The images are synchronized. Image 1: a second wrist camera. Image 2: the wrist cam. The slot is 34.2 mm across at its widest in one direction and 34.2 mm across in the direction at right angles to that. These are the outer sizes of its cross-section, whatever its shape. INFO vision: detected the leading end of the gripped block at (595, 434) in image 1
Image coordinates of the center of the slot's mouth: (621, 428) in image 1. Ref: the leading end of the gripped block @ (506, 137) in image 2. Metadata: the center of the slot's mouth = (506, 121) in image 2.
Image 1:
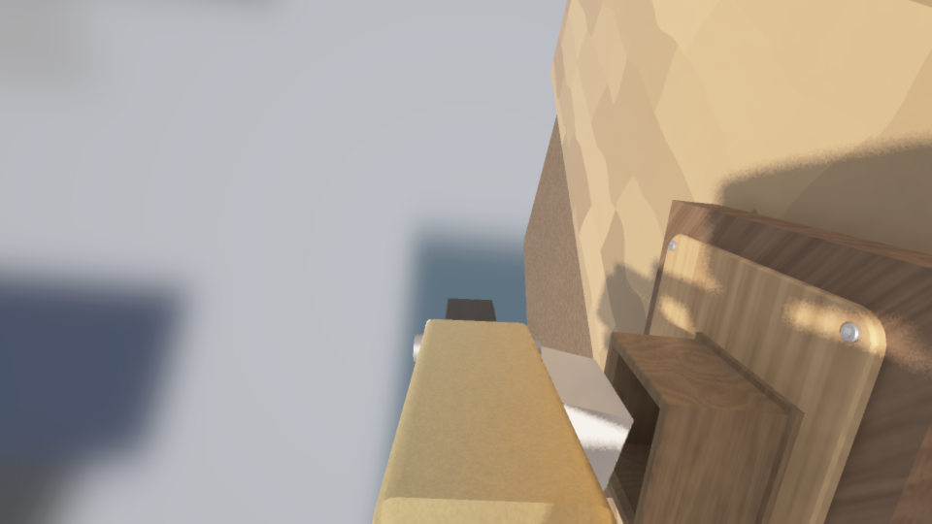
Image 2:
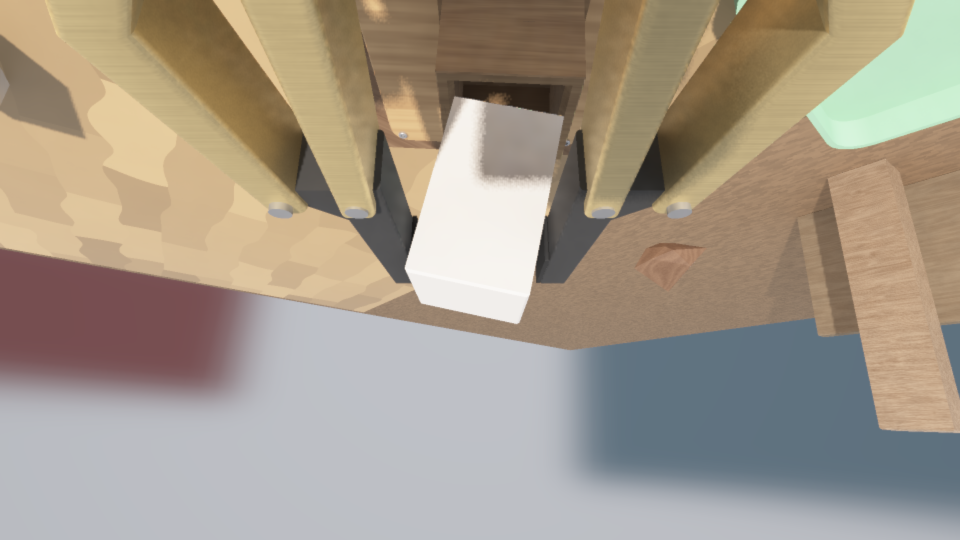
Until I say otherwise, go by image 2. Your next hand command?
Tilt the gripped block's tail end 9.4° to the right, pivoting on its leading end. Move the gripped block 4.1 mm further from the camera. Then push it straight in.
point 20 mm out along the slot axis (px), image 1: (556, 422)
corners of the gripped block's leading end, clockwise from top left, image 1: (597, 362), (633, 420), (593, 518), (566, 444)
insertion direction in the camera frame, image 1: [1.00, 0.09, 0.03]
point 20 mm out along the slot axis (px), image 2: (504, 173)
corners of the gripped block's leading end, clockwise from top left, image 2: (457, 96), (561, 115), (546, 171), (461, 155)
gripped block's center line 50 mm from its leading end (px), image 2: (472, 280)
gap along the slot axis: 9.1 mm
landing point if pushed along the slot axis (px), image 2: (507, 114)
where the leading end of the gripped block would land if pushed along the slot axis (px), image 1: (625, 436)
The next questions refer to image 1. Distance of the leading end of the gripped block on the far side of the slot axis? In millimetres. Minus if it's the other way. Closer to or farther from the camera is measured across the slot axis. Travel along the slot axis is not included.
-3.4
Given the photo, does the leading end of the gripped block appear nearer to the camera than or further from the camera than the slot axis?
nearer
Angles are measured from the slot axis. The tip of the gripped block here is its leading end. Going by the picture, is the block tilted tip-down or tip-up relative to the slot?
tip-down
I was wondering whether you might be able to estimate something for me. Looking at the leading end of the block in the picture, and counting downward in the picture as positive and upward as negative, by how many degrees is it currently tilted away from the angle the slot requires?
+7.5°
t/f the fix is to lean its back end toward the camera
false
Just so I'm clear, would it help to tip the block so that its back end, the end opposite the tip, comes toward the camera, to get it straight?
No
